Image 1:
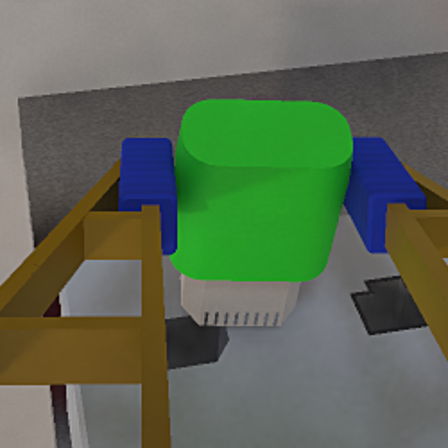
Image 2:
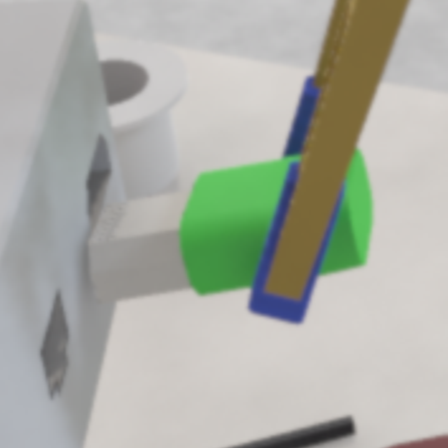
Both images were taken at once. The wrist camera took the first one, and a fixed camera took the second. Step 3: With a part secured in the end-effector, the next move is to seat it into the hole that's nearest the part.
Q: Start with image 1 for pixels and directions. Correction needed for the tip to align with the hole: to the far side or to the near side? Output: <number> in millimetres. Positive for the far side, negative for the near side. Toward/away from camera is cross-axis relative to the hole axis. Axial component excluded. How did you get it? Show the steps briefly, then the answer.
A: Image 1: tip at (237, 302), hole at (168, 343)
Image 2: tip at (103, 249), hole at (98, 180)
Let g be the gap along the axis, d the offset away from image 1's camera, and s the offset to the right in image 1
s ≈ 10.6 mm
In image 1 it looks 6.5 mm out along the axis: 0.63 g + 0.78 d - 0.04 s = 6.5
In image 2 it looks 0.4 mm out along the axis: 0.98 g + 0.07 d - 0.2 s = 0.4
Solving: g = 2.1 mm, d = 7.2 mm
Answer: -7.2

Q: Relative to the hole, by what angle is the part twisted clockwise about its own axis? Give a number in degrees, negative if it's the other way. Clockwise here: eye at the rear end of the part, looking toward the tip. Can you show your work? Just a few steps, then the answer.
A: Across its tip, its midline runs from (181, 301) to (293, 303)
Matched to the hole, that would run from (182, 310) to (291, 295)
So it's rolled about 10° clockwise
Answer: 10

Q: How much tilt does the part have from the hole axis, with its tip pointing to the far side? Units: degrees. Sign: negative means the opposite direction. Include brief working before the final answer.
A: If it were straight, the part would be seen about 41° from end-on
It's seen about 34° from end-on
Its rear end leans 41 - 34 = 7° to the near side, so its tip points to the far side
Answer: 7

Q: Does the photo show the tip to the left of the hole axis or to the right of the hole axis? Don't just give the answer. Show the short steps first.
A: Tip at (237, 302), hole at (168, 343)
Gap along the axis ≈ 2.0 mm
Pushed straight in, it lands at (237, 311)
Its miss has a component of 66.4 px right
Scale that way ≈ 6.28 px/mm
Offset = 66.4 / 6.28 = 10.6 mm
Answer: Right
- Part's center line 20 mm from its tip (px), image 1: (251, 225)
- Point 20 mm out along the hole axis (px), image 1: (170, 252)
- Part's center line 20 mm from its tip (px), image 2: (232, 227)
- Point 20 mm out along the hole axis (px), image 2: (226, 172)
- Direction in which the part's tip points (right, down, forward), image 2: [-0.99, 0.17, 0.02]
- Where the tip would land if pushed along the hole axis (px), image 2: (90, 250)
